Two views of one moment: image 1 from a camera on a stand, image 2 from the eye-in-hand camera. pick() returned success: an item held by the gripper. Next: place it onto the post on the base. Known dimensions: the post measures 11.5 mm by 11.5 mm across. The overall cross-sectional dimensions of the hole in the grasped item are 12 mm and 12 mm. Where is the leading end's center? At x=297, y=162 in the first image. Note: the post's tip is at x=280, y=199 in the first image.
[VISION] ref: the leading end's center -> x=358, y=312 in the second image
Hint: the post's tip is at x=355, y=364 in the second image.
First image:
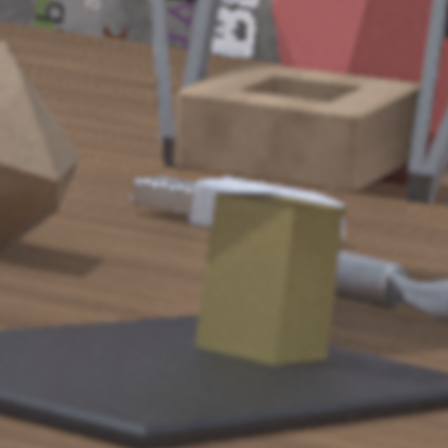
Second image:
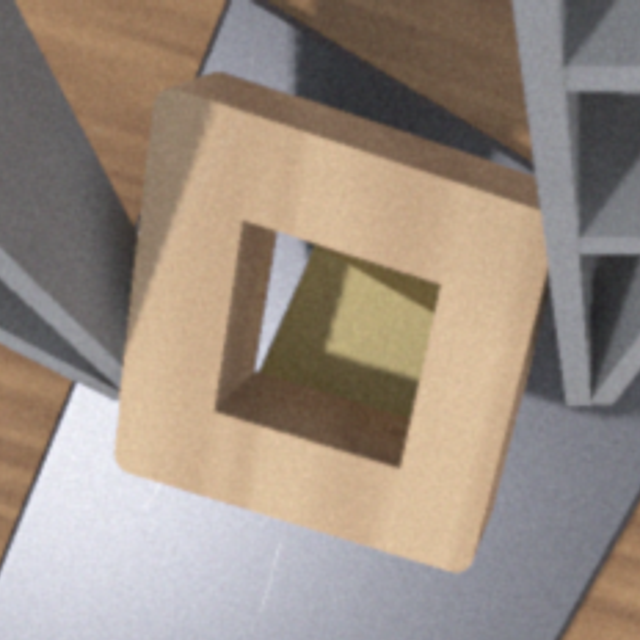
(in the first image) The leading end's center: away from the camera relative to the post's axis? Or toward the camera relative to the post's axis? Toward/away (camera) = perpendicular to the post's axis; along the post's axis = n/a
Away

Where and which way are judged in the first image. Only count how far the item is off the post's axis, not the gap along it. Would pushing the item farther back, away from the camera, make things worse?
Yes

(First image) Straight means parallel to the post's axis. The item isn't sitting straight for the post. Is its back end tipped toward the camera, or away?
Toward

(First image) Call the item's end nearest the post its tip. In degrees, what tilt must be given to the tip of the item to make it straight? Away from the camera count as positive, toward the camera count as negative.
-7.6°

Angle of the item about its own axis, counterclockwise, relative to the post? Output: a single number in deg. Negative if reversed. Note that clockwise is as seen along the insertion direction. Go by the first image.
+12.5

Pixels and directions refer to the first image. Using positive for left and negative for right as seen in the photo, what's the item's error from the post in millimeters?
-1 mm

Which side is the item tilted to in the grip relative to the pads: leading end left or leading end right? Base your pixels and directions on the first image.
Right

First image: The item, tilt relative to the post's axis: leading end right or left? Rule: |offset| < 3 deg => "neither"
Right

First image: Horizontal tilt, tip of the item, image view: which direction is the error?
Right

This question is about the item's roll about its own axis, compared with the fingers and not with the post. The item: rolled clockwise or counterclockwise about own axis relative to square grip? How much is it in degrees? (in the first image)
16.4 deg clockwise

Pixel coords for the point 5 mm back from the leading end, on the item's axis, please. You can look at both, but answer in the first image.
x=299, y=122

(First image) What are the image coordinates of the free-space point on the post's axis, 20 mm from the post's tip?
x=301, y=36

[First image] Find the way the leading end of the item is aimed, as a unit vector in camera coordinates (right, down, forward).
[-0.05, 0.99, 0.12]

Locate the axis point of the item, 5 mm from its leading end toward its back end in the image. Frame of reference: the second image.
x=340, y=331

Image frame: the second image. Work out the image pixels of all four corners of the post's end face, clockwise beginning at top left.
x=314, y=245, x=466, y=332, x=394, y=477, x=246, y=396

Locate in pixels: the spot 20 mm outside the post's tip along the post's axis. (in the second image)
x=295, y=412

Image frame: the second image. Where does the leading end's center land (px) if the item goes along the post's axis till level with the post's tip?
x=369, y=305

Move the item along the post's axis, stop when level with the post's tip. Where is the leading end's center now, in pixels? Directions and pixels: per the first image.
x=292, y=197
